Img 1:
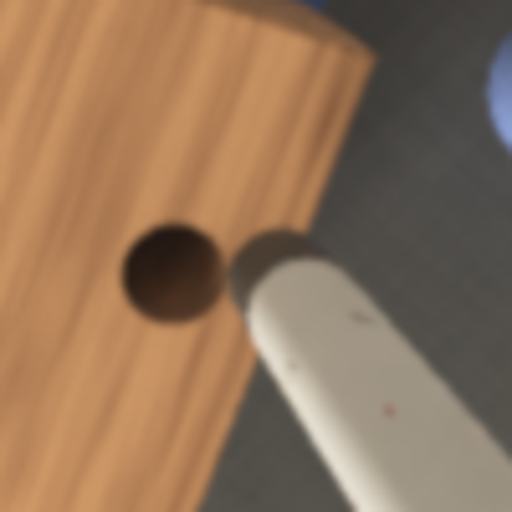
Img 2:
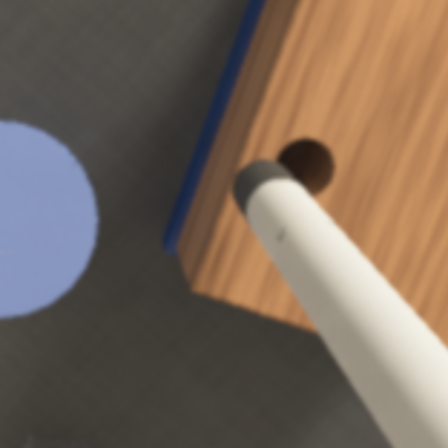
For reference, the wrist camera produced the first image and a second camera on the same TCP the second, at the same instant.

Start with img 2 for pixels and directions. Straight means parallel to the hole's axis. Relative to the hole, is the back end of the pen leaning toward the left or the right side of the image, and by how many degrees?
Toward the right side, 2 degrees

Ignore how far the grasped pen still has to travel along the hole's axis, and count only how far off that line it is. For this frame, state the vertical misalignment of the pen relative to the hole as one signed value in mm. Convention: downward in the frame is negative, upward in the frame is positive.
-1.8 mm

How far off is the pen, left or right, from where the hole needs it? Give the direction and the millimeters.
8.2 mm left

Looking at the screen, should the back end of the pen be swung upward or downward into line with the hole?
upward
